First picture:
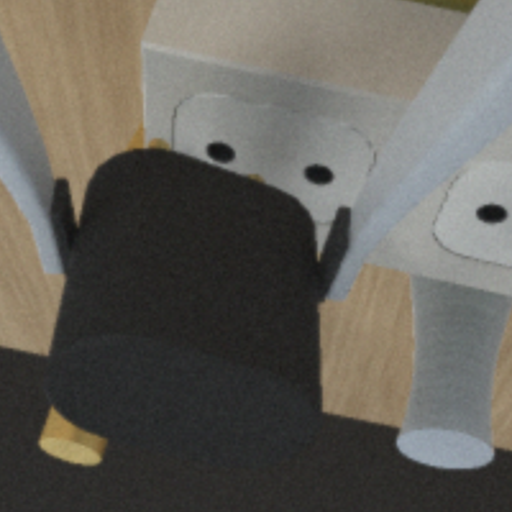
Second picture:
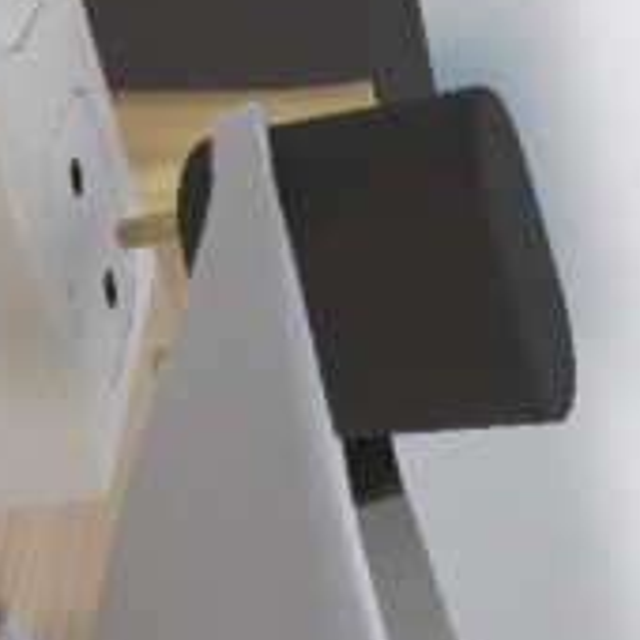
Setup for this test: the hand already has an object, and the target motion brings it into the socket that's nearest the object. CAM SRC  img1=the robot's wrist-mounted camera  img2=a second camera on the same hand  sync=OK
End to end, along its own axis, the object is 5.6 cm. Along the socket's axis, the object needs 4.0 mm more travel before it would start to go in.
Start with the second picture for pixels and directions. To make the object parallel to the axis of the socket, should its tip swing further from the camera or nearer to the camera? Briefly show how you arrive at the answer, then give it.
If it were straight, the object would be seen about 75° from end-on
It's seen about 60° from end-on
Its tail end leans 75 - 60 = 15° nearer to the camera, so its tip points further from the camera
Final answer: nearer
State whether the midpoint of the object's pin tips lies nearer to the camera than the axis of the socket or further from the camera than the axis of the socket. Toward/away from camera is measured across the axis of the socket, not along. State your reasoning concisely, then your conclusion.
The second picture: tip at [139, 299], socket at [94, 234]
The first picture: tip at [207, 164], socket at [269, 163]
Let g be the gap along the axis, d the offset away from the second picture's camera, and s the offset downward in the second picture
s ≈ 9.6 mm
In the second picture it looks 5.4 mm out along the axis: 0.96 g + 0.29 d - 0.01 s = 5.4
In the first picture it looks -11.2 mm across the axis (right is positive): -0.53 d - 0.85 s = -11.2
Solving: g = 4.0 mm, d = 5.7 mm
Final answer: further
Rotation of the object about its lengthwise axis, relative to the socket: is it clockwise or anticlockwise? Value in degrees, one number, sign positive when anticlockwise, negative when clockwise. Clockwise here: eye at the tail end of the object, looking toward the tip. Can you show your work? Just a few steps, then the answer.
Across its tip, its midline runs from [117, 221] to [161, 377]
Matched to the socket, that would run from [106, 233] to [170, 362]
So it's rolled about 18° clockwise
Final answer: -18
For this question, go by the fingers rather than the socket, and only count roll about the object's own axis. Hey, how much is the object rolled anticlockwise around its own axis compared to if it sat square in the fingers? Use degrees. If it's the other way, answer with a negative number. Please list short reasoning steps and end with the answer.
Across its tip, its midline runs from [117, 221] to [161, 377]
Square in the fingers, that would run from [106, 233] to [170, 362]
So it's rolled about 18° clockwise
Final answer: -18
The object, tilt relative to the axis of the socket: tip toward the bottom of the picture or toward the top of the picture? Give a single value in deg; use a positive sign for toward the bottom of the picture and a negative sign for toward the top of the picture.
1
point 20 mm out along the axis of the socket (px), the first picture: [247, 249]
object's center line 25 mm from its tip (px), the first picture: [198, 258]
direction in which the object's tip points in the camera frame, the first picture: [0.03, -0.77, 0.64]
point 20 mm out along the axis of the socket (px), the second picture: [231, 215]
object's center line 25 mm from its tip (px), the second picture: [298, 278]
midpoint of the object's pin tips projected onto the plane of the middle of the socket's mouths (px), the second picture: [112, 302]
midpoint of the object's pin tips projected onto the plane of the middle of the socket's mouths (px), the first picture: [212, 148]
